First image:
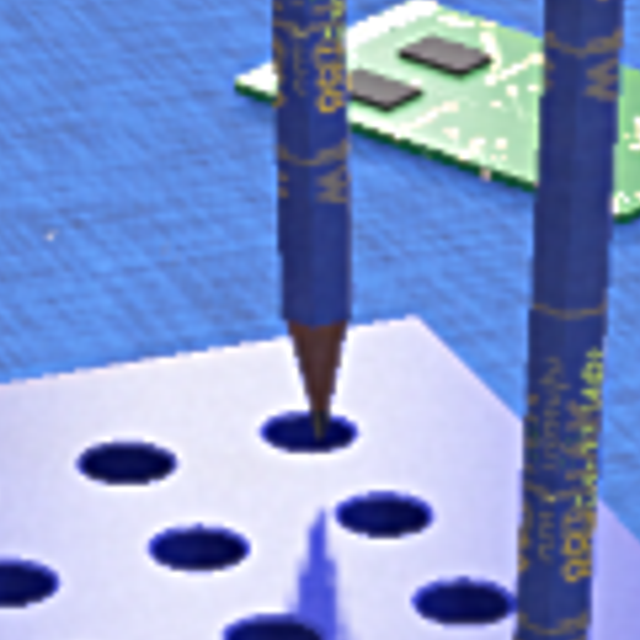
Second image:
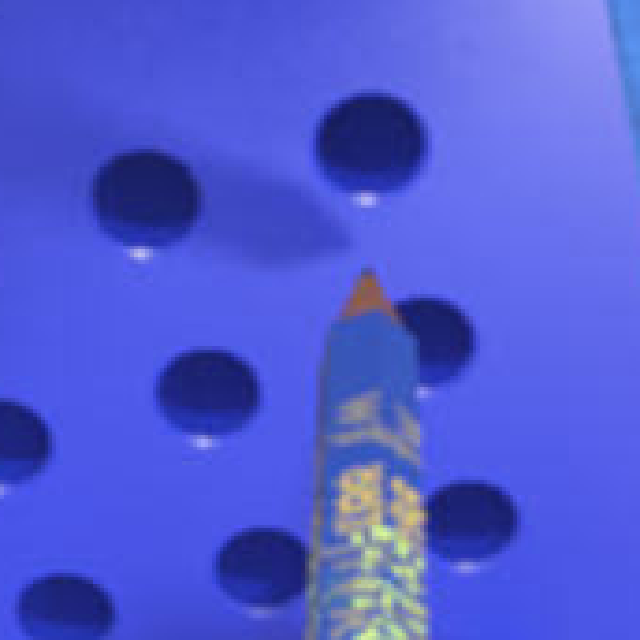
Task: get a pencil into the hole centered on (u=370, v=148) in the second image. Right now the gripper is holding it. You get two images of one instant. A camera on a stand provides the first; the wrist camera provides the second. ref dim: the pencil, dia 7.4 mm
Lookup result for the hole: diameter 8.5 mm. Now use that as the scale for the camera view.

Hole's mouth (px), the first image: [309, 432]
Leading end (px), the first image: [320, 438]
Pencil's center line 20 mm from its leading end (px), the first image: [315, 245]
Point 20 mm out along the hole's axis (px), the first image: [315, 241]
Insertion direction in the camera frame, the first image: [-0.09, 0.93, 0.35]
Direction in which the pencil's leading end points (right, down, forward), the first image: [-0.03, 0.93, 0.37]
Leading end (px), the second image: [368, 270]
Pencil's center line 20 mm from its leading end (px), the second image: [367, 397]
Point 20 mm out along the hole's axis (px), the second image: [385, 261]
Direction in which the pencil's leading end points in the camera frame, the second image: [0.05, -0.49, 0.87]
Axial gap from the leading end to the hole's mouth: 4 mm
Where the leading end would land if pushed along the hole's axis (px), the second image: [365, 249]
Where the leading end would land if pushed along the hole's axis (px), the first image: [319, 473]
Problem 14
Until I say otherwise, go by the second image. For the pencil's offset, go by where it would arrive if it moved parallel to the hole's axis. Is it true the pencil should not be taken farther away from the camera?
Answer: Yes
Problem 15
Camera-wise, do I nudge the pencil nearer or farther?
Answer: nearer
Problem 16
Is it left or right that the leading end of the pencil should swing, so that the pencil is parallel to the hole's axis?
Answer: Left
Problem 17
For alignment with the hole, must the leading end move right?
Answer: Yes
